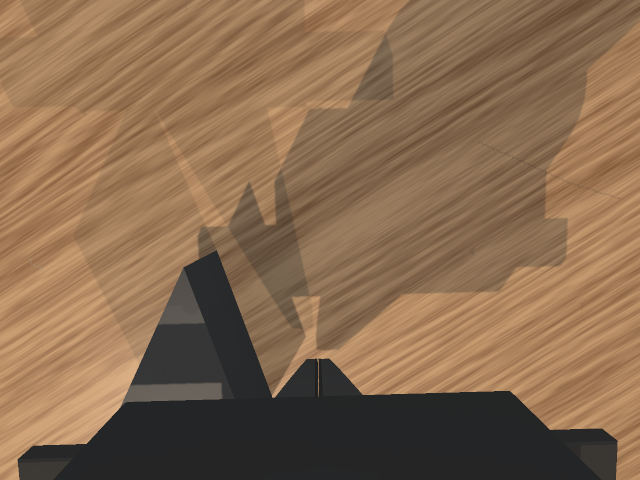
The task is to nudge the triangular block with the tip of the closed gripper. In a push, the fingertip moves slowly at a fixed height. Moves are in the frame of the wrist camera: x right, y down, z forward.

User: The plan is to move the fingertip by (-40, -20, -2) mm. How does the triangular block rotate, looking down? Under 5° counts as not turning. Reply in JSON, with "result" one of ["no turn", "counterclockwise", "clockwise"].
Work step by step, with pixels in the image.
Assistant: The push goes from (318, 366) to (206, 313).
In the image, it goes mostly left.
The center of mass is at (199, 367). Projected to the push's height, it's at (207, 355).
The push's line passes above the center of mass.
Pushing left, above the center of mass, turns it counterclockwise.
Answer: {"result": "counterclockwise"}
